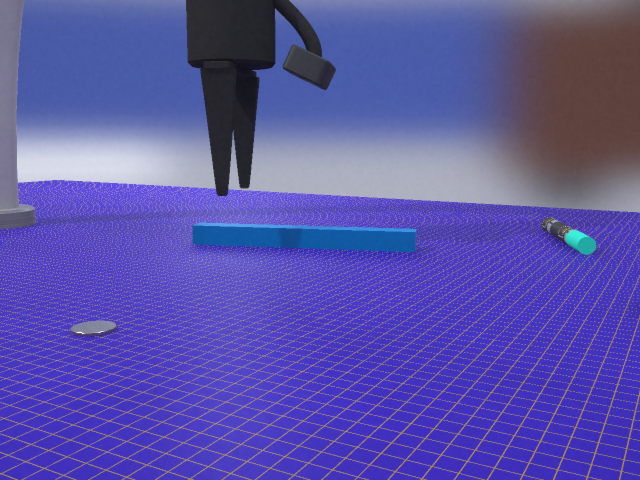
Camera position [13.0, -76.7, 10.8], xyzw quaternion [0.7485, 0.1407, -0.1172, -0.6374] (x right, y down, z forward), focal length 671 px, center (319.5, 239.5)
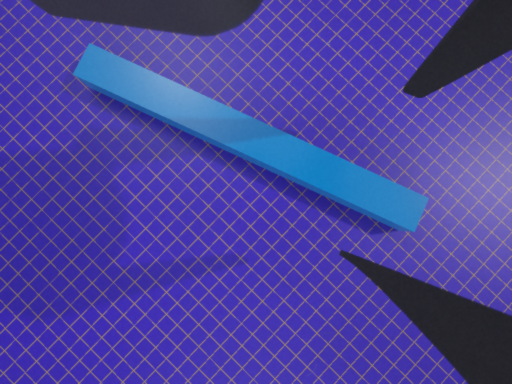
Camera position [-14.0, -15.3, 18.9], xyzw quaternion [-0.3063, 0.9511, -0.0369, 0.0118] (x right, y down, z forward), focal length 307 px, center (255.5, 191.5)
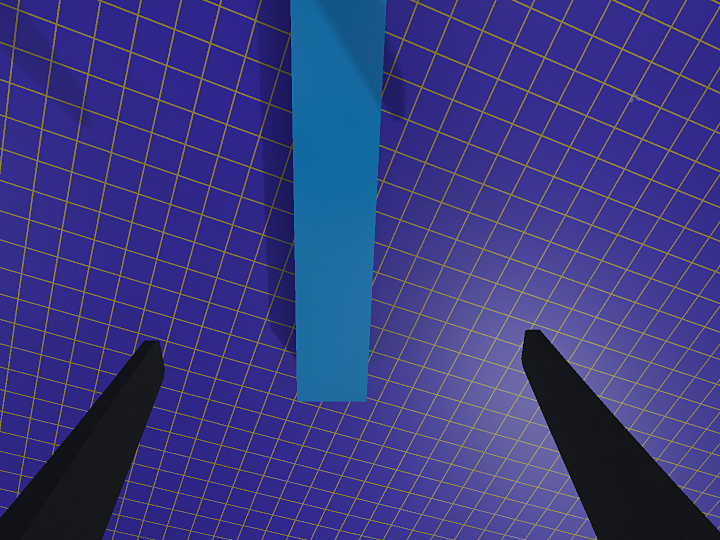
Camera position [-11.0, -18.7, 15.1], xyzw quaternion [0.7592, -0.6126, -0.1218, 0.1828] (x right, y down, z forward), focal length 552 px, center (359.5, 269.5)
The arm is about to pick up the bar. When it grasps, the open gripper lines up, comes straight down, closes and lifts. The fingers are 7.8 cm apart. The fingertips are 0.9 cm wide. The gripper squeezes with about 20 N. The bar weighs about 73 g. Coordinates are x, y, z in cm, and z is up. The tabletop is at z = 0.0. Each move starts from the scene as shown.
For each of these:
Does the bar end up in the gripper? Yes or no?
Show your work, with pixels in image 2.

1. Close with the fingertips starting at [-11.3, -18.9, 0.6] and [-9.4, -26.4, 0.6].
Open fingertips: [253, 141] and [299, 26]
Their height above the table: 0.6 cm
Way in: a finger hits the bar at [257, 141].
Answer: No

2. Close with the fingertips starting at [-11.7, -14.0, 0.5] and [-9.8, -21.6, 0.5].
Open fingertips: [211, 210] and [259, 93]
Their height above the table: 0.5 cm
Way in: clear.
The fingers overlap it by 1.4 cm from their tips.
Width at the pads: 2.0 cm
Once gripped, the pads press on it head-on.
Weight: about 73 g
Center of mass: [248, 139], 0.5 cm horizontally from the middle of where it's gripped
The pads can hold that.
Answer: Yes

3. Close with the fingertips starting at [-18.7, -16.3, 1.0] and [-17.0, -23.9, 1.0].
Open fingertips: [331, 250] and [379, 127]
Their height above the table: 1.0 cm
Way in: clear.
The fingers overlap it by 0.8 cm from their tips.
Width at the pads: 2.0 cm
Once gripped, the pads press on it head-on.
Weight: about 73 g
Center of mass: [248, 139], 6.9 cm horizontally from the middle of where it's gripped
The pads can hold that.
Answer: Yes
